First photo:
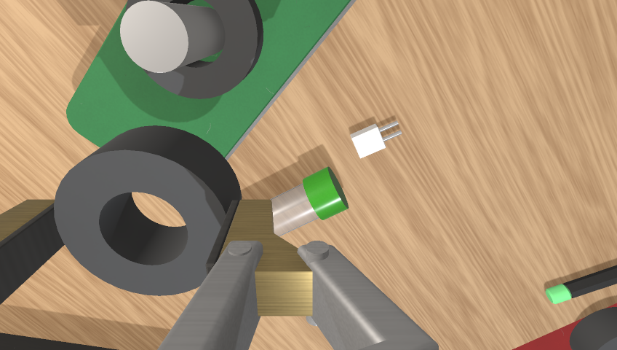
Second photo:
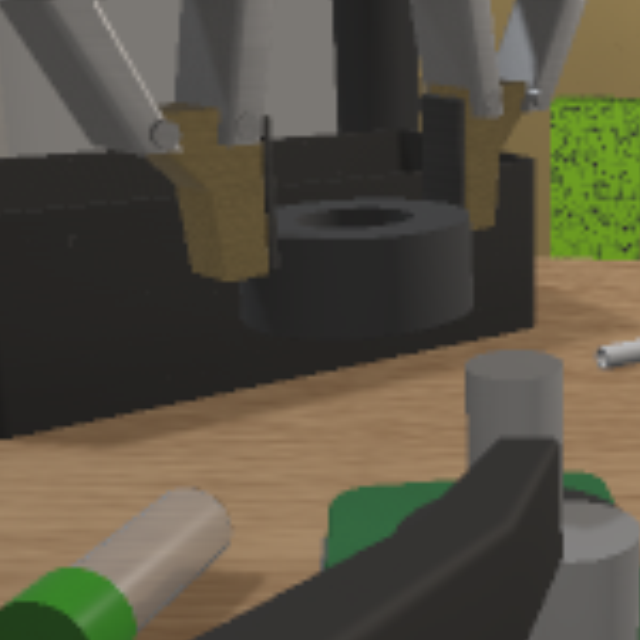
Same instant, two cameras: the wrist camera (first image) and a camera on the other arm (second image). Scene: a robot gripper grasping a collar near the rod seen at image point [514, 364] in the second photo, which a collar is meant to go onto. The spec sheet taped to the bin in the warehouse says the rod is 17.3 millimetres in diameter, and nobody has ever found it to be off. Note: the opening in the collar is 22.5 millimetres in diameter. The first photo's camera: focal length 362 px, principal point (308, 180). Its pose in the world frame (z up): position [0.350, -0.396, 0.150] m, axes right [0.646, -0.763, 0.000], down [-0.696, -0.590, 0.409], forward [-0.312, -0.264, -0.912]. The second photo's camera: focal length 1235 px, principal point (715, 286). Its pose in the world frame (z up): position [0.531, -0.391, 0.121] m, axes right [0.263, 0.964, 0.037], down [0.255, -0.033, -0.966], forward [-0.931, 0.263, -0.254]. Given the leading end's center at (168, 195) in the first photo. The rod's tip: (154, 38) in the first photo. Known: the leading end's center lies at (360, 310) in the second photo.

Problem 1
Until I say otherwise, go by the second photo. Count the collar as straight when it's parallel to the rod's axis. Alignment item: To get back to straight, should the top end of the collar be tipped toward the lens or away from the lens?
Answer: The top end should be tipped 2° toward the lens.

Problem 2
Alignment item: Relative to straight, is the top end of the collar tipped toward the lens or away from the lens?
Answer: The top end is tipped 2° away from the lens.

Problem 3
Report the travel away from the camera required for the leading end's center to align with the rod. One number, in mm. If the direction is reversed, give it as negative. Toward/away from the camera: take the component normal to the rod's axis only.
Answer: -34.7
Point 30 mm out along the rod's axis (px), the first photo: (90, 46)
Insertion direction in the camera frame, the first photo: [0.00, -0.41, 0.91]
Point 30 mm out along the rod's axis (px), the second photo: (513, 198)
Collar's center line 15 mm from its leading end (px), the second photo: (356, 236)
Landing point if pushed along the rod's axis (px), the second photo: (360, 314)
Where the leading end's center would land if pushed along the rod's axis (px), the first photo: (170, 194)
